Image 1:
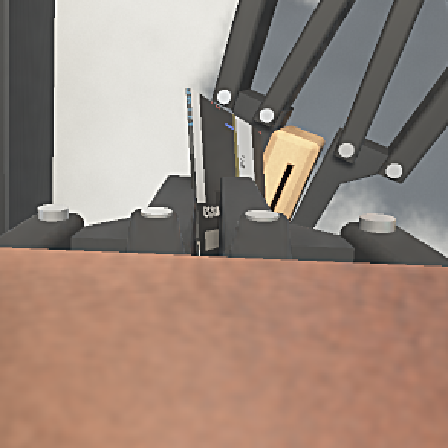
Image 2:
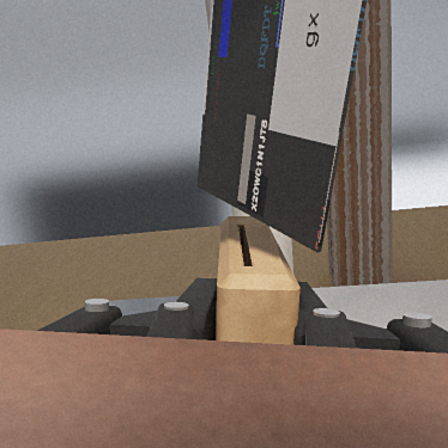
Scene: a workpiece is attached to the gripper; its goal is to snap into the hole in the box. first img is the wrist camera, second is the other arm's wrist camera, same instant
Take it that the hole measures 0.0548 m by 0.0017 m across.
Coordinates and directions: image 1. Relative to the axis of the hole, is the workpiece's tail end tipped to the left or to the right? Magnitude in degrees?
1 degree left

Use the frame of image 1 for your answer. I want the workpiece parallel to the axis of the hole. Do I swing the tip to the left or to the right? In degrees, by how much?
1 degree left

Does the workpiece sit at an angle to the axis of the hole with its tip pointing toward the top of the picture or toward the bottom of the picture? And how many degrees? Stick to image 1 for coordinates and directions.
8 degrees down

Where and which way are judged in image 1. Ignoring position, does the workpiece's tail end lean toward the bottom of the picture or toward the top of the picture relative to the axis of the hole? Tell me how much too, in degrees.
8 degrees up

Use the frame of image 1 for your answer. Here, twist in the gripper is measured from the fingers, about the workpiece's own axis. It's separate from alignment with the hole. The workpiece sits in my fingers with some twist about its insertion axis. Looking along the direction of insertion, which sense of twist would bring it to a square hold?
Clockwise

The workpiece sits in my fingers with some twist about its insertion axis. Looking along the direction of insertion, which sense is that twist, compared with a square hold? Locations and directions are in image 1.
Counterclockwise

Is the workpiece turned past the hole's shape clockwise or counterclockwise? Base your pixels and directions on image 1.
counterclockwise

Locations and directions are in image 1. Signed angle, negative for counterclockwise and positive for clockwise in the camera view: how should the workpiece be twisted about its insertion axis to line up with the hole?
27°

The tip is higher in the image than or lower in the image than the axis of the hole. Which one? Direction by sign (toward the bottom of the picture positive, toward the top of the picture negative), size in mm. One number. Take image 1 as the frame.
-9

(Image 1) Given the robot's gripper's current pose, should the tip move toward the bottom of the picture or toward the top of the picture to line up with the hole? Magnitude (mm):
9 mm down

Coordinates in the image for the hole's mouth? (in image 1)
(256, 243)

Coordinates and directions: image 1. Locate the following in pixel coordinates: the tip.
(265, 219)

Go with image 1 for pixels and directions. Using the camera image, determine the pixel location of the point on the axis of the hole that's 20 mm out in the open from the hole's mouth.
(246, 256)

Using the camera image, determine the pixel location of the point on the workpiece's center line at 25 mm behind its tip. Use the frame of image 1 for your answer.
(251, 221)

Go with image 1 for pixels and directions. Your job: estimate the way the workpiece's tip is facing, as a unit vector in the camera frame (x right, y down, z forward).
[0.40, 0.00, 0.92]

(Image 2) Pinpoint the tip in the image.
(246, 213)

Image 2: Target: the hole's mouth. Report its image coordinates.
(244, 240)

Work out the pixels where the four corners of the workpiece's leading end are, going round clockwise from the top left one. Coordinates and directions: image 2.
(199, 188), (202, 187), (316, 250), (312, 250)

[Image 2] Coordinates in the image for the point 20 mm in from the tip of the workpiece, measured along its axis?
(257, 120)

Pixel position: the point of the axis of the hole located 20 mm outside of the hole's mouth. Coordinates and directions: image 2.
(247, 157)

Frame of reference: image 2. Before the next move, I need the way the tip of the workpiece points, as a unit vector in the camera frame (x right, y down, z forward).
[-0.06, 0.92, 0.39]

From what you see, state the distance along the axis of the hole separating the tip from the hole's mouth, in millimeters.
8

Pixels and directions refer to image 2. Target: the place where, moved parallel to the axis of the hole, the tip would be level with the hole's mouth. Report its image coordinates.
(245, 248)

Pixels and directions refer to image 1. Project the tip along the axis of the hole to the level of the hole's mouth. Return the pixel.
(268, 215)
